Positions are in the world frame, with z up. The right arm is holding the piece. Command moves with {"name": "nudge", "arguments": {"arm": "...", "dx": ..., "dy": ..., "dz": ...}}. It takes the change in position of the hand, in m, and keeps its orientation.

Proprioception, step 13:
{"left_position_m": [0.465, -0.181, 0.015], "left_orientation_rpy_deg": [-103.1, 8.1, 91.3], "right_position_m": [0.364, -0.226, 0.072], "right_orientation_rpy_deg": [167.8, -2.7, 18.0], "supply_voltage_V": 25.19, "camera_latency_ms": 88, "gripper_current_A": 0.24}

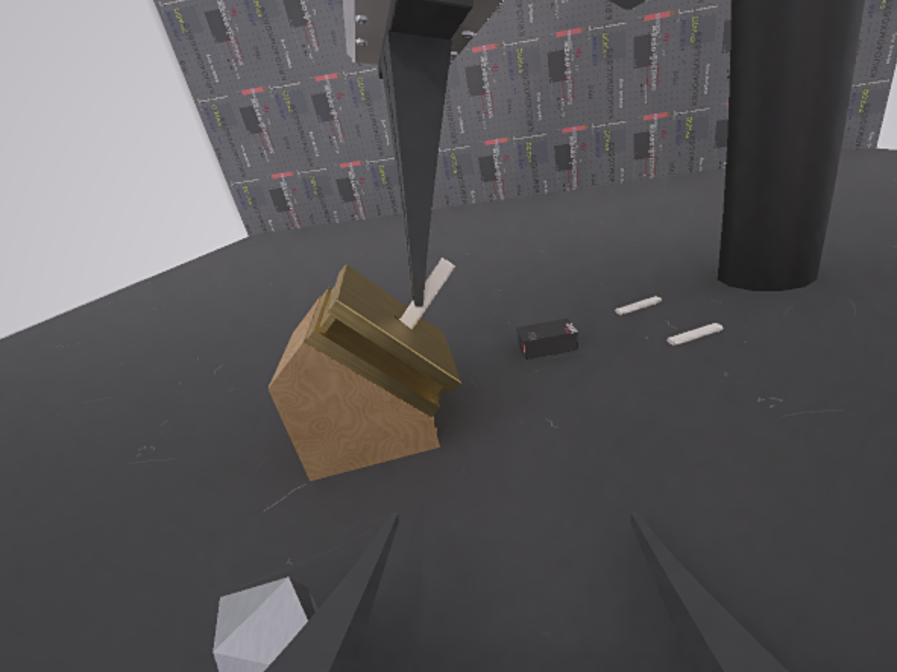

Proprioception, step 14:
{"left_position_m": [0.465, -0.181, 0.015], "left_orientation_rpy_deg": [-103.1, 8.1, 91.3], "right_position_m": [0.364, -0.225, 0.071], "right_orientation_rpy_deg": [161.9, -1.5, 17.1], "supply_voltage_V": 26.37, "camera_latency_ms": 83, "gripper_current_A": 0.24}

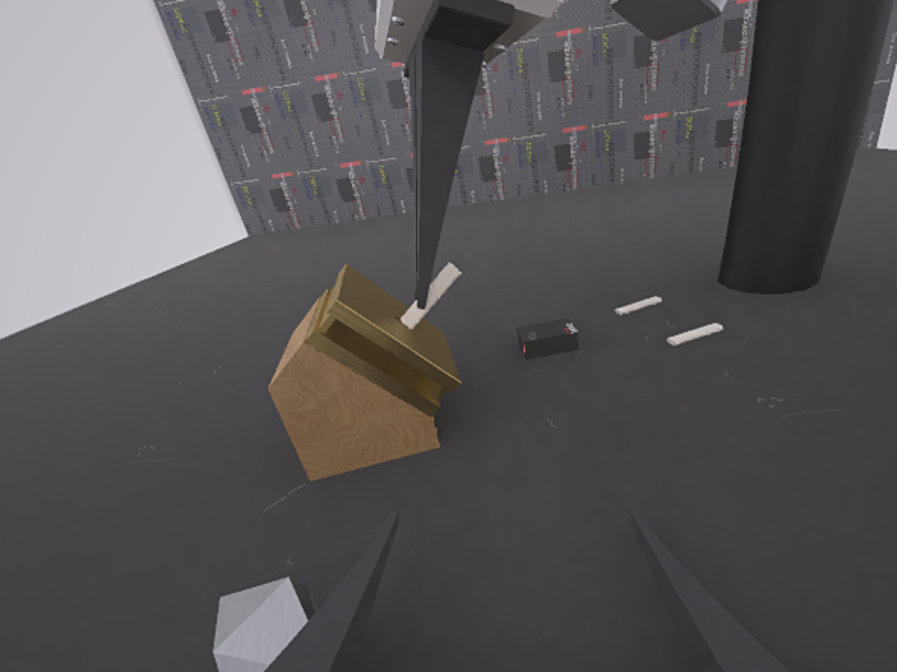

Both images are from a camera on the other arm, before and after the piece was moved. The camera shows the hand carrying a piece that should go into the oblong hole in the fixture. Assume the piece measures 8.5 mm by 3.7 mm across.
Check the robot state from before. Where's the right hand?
[0.364, -0.225, 0.071]
